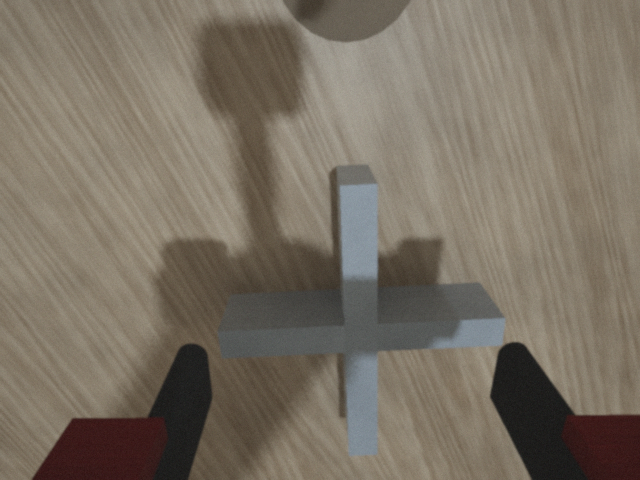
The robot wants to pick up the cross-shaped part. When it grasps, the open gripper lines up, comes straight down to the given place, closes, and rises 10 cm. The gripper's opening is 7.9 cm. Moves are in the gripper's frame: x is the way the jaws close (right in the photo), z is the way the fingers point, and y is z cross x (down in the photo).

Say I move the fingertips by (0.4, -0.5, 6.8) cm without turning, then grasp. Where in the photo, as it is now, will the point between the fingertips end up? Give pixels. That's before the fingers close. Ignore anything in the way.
(350, 254)

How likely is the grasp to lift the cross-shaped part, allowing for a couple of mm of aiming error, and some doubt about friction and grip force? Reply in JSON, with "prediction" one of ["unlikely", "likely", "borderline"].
{"prediction": "borderline"}
